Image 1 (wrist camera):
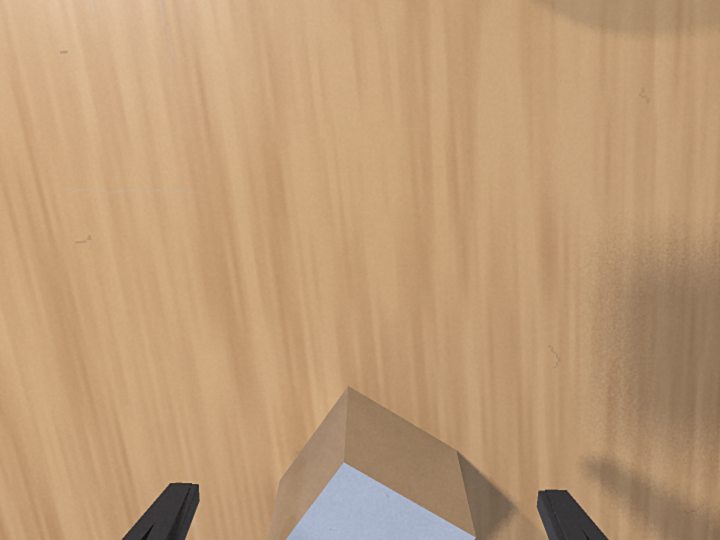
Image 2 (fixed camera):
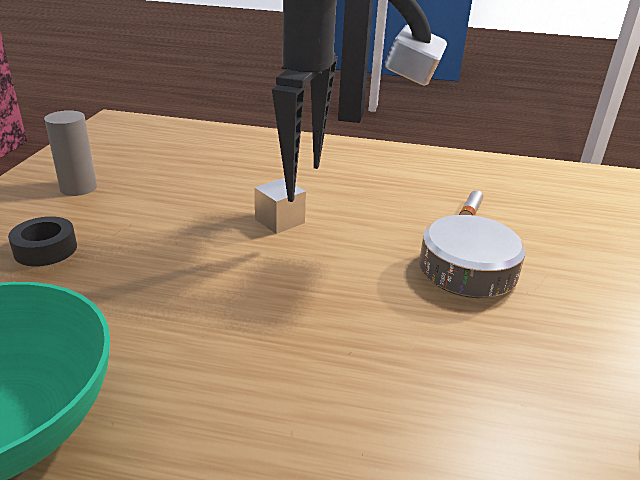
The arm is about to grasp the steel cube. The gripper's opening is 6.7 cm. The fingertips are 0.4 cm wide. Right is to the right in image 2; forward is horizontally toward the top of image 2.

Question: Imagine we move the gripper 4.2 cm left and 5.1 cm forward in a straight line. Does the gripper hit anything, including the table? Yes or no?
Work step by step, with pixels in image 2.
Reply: Path of the gripper's tip: (304, 183) to (263, 158)
Height above the table: 4.6 cm to 4.6 cm
Nothing is in the way.
Answer: No
